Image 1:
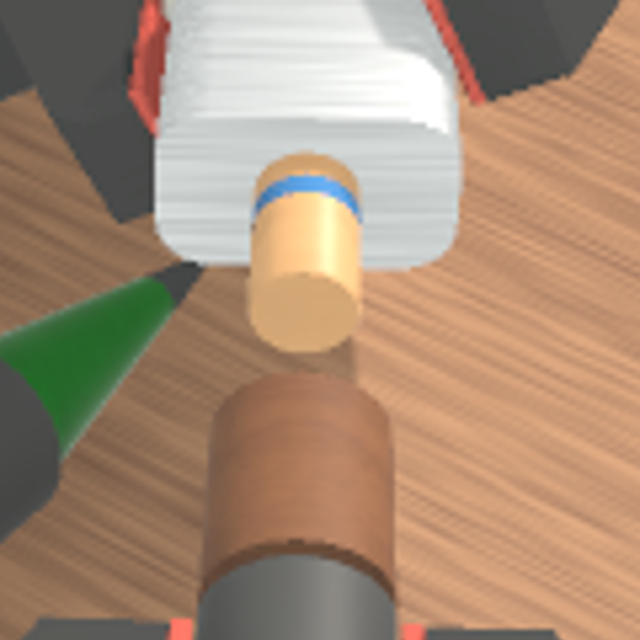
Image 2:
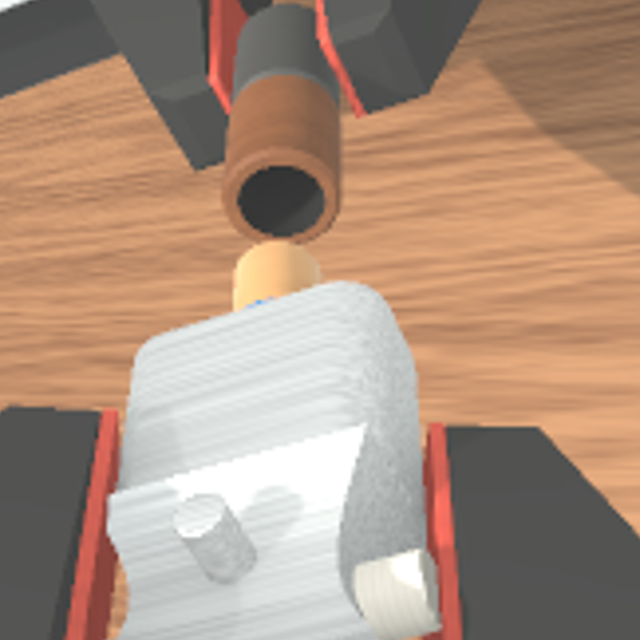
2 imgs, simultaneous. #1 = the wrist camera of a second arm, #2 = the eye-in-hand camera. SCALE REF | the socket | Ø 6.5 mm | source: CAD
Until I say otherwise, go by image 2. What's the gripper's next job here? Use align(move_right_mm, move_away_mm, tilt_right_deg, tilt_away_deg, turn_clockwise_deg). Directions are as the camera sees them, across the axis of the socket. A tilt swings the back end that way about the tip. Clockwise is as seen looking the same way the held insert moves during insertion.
align(0.0, 0.0, 0, 0, 0)
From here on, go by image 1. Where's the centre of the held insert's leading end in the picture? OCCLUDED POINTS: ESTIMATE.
[304, 313]
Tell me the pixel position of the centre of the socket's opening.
[301, 432]
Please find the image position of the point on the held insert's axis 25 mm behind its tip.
[310, 42]
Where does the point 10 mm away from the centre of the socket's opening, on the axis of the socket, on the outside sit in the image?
[305, 296]
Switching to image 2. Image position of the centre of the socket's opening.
[281, 201]
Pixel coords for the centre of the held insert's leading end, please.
[278, 273]
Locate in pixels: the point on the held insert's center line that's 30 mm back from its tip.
[265, 618]
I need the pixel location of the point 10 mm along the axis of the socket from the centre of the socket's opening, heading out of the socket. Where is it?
[277, 286]
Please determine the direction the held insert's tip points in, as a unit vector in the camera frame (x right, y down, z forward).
[0.00, -0.59, 0.81]
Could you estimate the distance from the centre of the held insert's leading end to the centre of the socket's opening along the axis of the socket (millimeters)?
8.6 mm
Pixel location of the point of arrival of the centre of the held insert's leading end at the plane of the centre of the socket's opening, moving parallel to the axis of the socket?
[281, 201]
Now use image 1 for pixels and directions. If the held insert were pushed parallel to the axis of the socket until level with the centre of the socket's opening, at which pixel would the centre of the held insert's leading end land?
[301, 432]
